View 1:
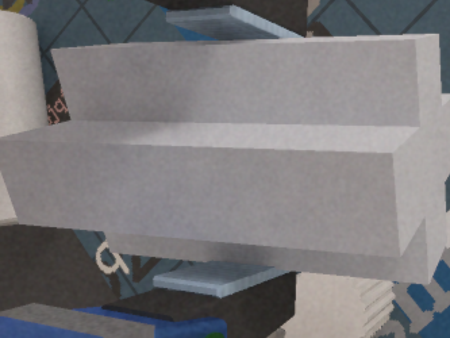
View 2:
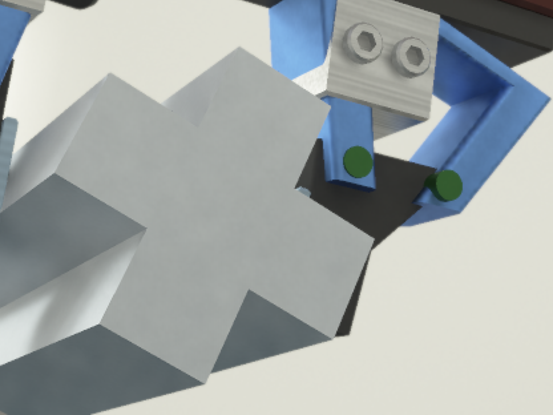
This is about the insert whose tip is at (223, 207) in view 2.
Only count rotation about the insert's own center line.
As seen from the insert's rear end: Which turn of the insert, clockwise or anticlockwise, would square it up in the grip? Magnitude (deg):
clockwise, 19°
